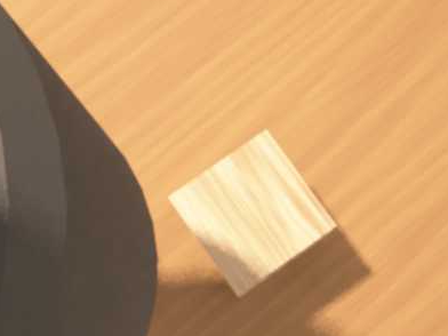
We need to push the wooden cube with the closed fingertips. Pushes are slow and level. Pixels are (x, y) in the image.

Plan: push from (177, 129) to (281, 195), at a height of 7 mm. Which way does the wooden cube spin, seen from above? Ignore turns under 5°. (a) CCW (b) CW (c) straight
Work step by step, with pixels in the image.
In the image, it goes mostly right.
The center of mass is at (251, 220).
The push's line passes above the center of mass.
Pushing right, above the center of mass, turns it clockwise.
Answer: b
